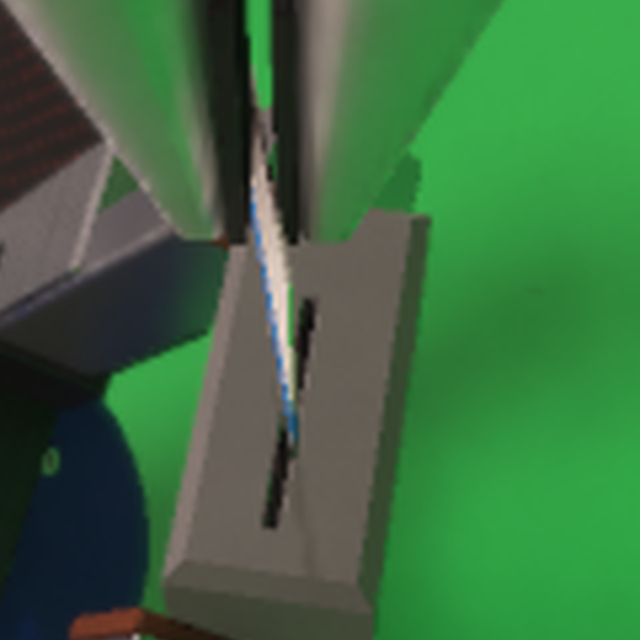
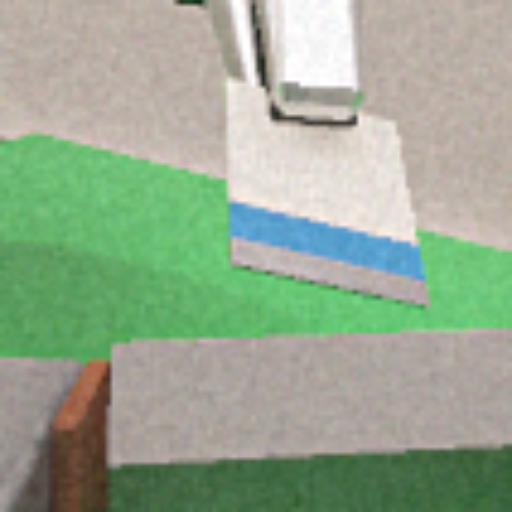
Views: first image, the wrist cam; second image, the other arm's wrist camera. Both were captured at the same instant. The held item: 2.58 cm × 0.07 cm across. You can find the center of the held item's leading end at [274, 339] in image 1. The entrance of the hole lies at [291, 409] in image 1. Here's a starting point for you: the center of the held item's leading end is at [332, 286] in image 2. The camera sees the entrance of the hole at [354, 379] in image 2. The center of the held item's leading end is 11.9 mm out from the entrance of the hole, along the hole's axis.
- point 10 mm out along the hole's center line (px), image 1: [290, 363]
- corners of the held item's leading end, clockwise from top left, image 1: [252, 231], [259, 230], [298, 454], [291, 455]
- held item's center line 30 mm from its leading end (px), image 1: [266, 171]
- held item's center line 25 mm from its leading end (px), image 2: [316, 142]
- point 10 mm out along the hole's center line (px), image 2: [344, 308]
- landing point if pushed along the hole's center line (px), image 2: [344, 370]
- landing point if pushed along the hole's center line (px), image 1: [277, 394]
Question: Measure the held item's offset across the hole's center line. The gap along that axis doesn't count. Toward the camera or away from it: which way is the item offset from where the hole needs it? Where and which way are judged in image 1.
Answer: Away
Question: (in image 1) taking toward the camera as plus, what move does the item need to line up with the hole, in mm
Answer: +2 mm
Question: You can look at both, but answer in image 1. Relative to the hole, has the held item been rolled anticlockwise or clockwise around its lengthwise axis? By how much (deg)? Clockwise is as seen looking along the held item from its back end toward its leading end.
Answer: anticlockwise, 18°
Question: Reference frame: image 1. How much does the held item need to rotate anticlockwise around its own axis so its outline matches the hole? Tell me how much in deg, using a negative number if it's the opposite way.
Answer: -18
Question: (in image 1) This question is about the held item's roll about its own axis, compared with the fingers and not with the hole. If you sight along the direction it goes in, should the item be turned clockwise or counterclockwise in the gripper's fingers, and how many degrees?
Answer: Clockwise, 11 degrees
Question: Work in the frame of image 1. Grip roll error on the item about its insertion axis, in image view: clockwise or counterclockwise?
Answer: counterclockwise
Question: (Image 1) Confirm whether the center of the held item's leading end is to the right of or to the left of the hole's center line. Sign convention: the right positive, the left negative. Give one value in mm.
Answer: -1
